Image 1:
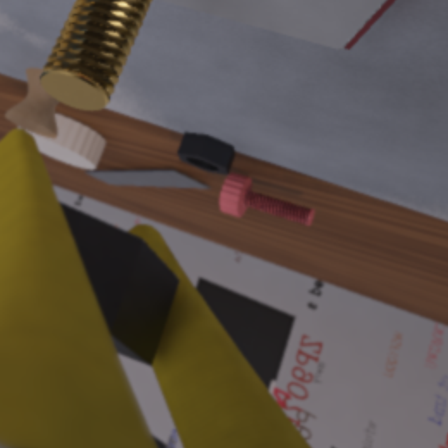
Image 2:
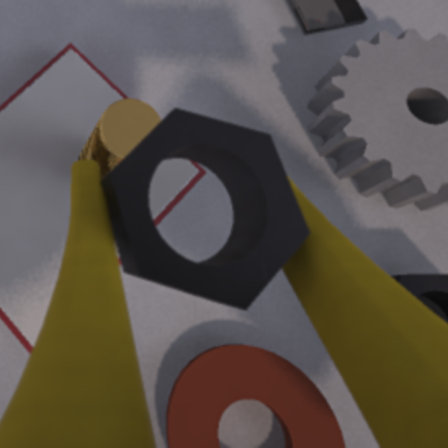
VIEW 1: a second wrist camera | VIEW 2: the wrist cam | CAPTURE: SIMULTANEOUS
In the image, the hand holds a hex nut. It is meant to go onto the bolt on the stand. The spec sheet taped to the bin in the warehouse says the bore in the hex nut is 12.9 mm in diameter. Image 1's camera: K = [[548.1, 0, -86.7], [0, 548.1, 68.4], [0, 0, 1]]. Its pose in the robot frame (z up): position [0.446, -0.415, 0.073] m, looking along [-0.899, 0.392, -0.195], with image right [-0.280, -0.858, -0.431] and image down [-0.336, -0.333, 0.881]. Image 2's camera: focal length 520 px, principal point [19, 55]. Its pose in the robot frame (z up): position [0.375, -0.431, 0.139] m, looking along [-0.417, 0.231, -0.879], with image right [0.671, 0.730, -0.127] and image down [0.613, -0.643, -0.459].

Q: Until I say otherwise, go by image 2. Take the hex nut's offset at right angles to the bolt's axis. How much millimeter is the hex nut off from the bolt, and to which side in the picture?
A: 0.8 mm to the right

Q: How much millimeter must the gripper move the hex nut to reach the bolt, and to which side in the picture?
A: 0.8 mm to the left

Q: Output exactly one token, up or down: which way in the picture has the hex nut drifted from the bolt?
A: down

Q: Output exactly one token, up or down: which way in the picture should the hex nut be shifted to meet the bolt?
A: up

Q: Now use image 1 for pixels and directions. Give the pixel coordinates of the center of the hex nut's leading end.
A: [85, 234]

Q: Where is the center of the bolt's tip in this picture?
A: [72, 92]

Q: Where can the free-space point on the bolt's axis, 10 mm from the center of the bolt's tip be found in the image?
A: [48, 145]

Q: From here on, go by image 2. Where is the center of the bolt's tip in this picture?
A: [132, 128]

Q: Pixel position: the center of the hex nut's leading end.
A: [182, 209]

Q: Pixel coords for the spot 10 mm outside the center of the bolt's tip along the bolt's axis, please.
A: [143, 115]

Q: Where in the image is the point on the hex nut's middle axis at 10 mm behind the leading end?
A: [207, 202]

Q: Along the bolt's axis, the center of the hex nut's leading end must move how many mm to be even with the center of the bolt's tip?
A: 23.2 mm

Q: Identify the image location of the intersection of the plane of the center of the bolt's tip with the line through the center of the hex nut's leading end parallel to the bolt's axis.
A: [143, 219]

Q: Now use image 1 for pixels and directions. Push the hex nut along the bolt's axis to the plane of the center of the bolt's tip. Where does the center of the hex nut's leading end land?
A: [147, 79]

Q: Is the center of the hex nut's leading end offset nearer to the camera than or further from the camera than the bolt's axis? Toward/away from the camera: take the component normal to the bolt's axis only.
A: Nearer

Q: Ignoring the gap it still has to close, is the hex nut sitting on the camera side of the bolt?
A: Yes
